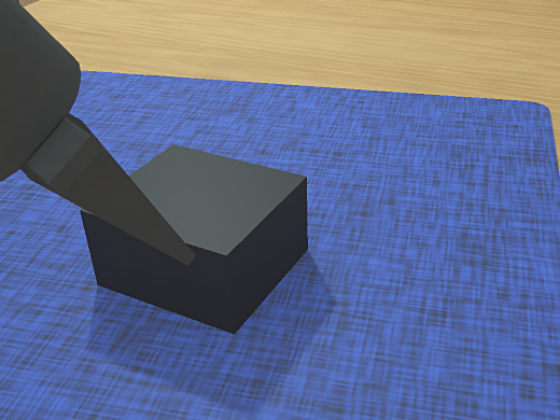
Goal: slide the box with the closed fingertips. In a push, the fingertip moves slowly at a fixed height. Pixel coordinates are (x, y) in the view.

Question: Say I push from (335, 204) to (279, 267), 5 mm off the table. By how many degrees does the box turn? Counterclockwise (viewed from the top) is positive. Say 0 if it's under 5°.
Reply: -44
